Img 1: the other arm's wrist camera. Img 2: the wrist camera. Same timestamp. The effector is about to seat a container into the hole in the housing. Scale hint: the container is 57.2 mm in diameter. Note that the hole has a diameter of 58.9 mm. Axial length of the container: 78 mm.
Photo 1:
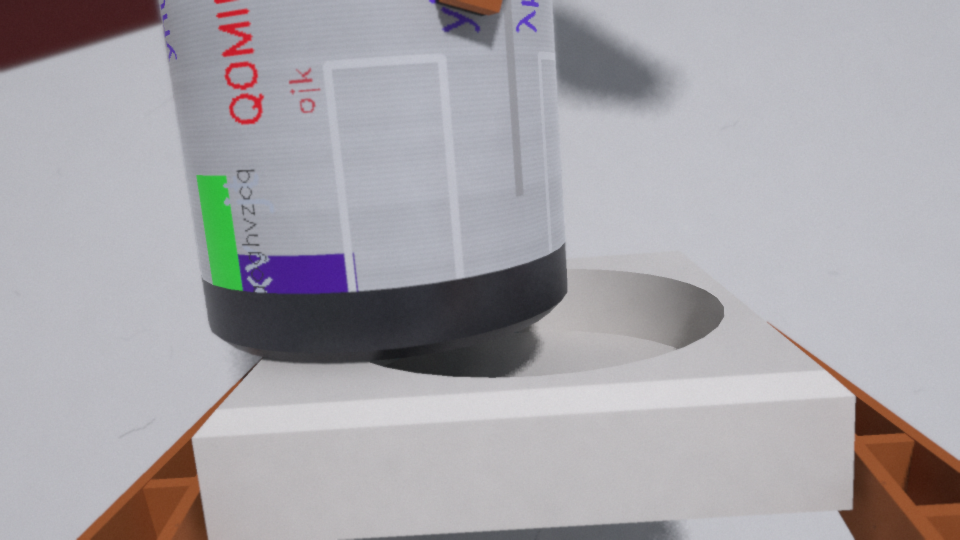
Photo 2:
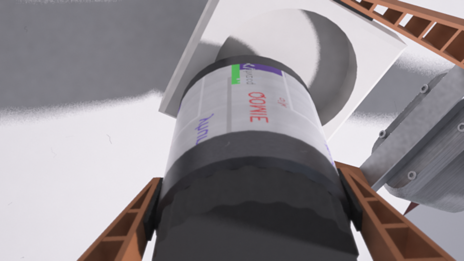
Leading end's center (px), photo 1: (393, 308)
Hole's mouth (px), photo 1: (526, 310)
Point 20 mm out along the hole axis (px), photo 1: (517, 182)
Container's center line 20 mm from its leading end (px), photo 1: (381, 186)
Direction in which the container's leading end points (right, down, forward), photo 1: [0.08, 0.97, 0.21]
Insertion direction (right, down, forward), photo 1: [0.08, 0.97, 0.21]
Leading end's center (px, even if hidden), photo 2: (245, 114)
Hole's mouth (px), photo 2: (284, 80)
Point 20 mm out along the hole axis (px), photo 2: (290, 105)
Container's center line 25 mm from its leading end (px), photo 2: (247, 150)
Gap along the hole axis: 0.3 mm
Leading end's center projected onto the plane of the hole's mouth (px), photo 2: (245, 114)
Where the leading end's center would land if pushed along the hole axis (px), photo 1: (393, 310)
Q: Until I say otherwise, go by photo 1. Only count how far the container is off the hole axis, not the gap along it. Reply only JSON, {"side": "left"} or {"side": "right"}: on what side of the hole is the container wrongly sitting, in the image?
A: {"side": "left"}
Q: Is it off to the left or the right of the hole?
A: left
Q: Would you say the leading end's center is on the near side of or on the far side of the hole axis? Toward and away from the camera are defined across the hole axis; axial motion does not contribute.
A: Far side
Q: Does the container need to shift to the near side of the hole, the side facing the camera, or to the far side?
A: near
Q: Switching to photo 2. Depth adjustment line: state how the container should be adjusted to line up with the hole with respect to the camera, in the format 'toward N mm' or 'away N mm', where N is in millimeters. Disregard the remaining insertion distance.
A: toward 13.4 mm
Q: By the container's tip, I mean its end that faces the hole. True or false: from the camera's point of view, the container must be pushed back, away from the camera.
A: False
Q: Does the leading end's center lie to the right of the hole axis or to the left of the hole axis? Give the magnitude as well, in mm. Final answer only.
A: Left, 17.9 mm
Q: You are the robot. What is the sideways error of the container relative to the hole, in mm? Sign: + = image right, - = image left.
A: -17.9 mm
